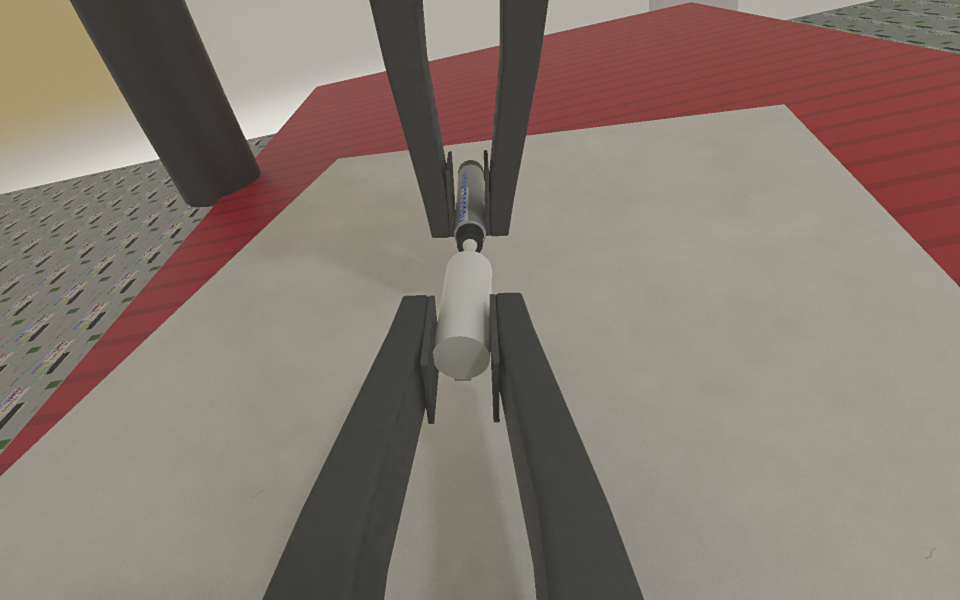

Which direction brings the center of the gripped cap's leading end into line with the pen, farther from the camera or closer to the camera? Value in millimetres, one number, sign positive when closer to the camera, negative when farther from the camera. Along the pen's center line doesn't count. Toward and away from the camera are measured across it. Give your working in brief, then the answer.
Leading end at (469, 270), pen at (469, 252)
Gap along the axis ≈ 22.5 mm
Pushed straight on, it lands at (469, 239)
Its miss has a component of 12.8 px closer to the camera
Scale that way ≈ 2.21 px/mm
Offset = 12.8 / 2.21 = 5.8 mm
Answer: -5.8

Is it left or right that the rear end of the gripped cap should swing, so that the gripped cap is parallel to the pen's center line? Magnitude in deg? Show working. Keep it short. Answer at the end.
Leading end at (469, 270)
30 mm back along its center line: (464, 322)
If it were straight, that would be at (468, 322)
The difference has a component of 4.0 px left
At about 3.29 px/mm, that's 4.0 / 3.29 = 1.2 mm
Its rear end leans asin(1.2 / 30) = 2° that way, so its leading end points right
Answer: 2° right

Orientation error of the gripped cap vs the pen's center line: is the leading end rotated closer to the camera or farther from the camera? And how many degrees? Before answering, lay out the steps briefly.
Leading end at (469, 270)
30 mm back along its center line: (464, 322)
If it were straight, that would be at (468, 322)
The difference has a component of 0.0 px farther from the camera
At about 2.57 px/mm, that's 0.0 / 2.57 = 0.0 mm
Its rear end leans asin(0.0 / 30) = 0° that way
Answer: 0°

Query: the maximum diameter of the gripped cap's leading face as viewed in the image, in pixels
45

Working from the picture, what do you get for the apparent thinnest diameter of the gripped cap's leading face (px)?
38

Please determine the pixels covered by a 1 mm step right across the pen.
2.5

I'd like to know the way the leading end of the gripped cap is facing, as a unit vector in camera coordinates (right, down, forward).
[0.03, -0.58, 0.81]

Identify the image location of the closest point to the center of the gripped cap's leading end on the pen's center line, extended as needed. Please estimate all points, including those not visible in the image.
(469, 283)
